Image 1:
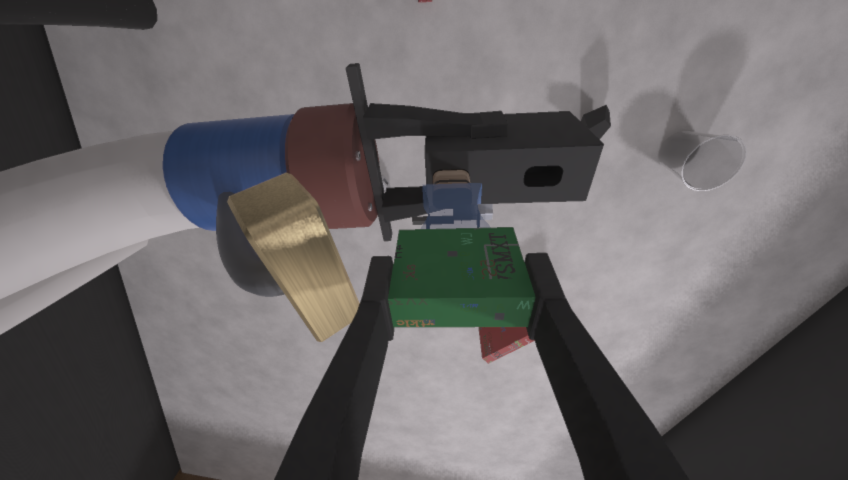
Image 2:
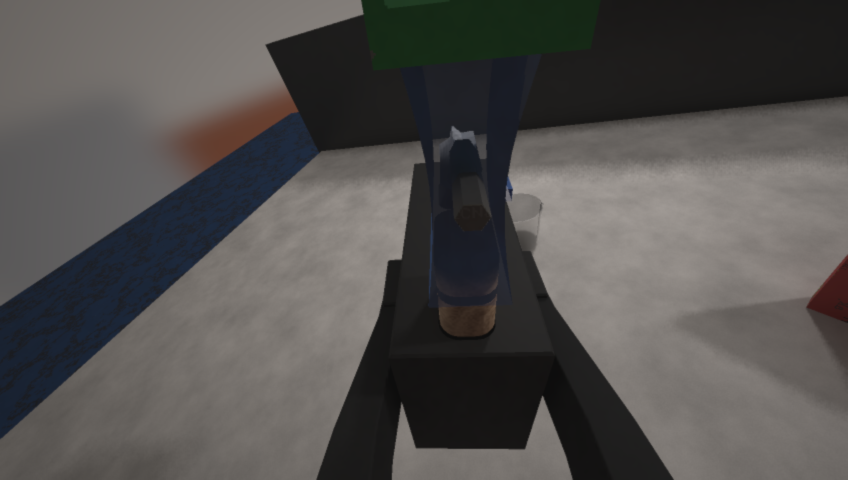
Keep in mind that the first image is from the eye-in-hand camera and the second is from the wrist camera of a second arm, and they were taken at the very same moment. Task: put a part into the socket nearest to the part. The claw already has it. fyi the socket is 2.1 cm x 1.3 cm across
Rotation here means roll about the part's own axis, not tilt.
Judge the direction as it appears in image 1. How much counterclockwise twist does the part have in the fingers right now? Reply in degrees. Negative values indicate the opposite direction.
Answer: 0.0
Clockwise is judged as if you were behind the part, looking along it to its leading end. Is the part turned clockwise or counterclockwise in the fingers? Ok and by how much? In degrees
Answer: 0.0°
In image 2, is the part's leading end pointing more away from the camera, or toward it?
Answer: Away
